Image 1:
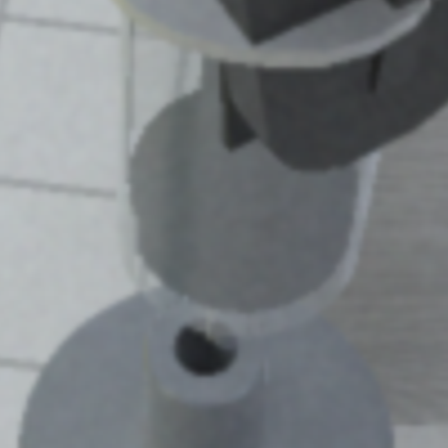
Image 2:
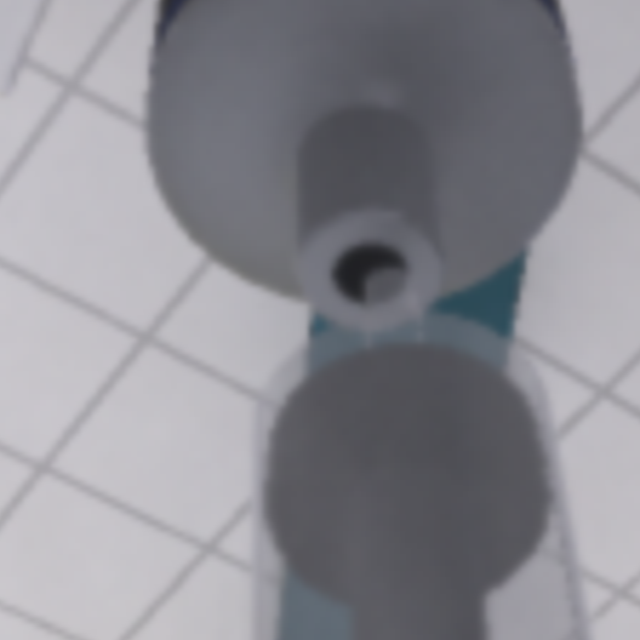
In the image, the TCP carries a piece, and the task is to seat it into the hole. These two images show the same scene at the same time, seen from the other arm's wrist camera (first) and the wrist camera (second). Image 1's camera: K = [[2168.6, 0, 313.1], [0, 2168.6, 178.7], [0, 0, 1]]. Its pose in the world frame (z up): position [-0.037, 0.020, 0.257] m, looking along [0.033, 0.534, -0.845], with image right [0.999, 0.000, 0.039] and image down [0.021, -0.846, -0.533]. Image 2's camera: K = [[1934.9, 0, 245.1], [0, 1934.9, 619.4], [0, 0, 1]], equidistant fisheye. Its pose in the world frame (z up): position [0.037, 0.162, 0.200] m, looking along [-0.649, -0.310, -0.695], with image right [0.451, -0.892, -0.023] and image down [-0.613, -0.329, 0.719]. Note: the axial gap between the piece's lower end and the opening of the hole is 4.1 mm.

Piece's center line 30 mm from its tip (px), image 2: (412, 546)
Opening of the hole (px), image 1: (206, 347)
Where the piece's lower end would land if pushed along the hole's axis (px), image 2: (387, 257)
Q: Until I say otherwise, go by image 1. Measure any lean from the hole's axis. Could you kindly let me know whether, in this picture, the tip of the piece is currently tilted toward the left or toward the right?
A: The tip is tilted toward the left.
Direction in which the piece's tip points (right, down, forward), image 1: [-0.08, 0.54, 0.84]
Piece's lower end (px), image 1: (228, 330)
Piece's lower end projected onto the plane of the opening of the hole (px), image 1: (227, 351)
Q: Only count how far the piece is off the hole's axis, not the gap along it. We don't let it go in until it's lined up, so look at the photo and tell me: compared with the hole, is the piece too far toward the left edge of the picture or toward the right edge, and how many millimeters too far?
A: Toward the right edge, 2.1 mm
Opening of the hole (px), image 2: (370, 274)
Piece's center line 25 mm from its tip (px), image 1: (243, 186)
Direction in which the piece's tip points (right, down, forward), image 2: [0.01, -0.69, 0.72]
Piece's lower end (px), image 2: (389, 288)
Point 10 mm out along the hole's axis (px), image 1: (205, 295)
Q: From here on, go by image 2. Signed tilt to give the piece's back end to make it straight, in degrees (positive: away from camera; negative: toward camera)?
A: +2°
